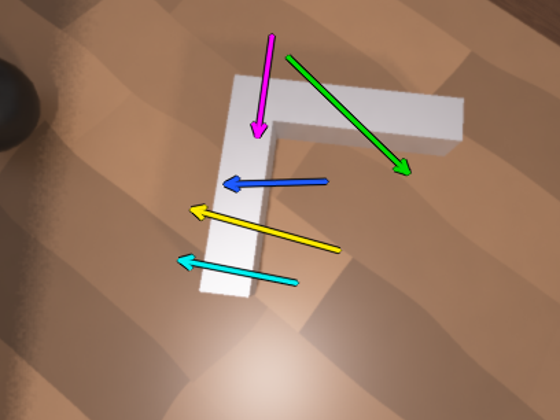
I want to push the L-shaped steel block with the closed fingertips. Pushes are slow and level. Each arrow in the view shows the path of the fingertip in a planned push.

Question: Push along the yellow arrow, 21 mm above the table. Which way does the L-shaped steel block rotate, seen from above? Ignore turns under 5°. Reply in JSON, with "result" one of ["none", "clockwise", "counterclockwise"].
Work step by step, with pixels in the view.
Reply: The push goes from (338, 250) to (192, 209).
In the view, it goes mostly left.
The center of mass is at (302, 153). Projected to the push's height, it's at (301, 149).
The push's line passes below the center of mass.
Pushing left, below the center of mass, turns it clockwise.
Answer: {"result": "clockwise"}
